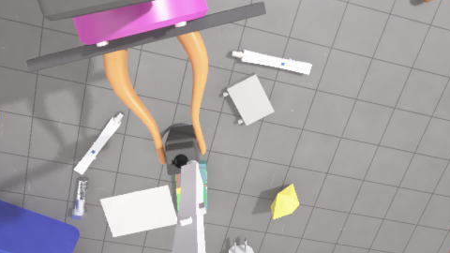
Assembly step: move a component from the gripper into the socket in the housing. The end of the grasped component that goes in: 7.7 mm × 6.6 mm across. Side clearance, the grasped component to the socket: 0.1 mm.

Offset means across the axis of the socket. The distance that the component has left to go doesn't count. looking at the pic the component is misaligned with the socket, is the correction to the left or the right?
to the left
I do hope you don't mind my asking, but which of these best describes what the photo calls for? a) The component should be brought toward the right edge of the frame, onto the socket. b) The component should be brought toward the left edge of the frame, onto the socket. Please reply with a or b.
b
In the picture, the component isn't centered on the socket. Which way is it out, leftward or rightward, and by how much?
Rightward, 5.7 mm
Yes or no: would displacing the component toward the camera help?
Yes
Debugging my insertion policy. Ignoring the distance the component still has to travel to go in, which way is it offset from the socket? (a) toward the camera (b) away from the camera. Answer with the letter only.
b
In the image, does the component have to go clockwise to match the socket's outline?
Yes.
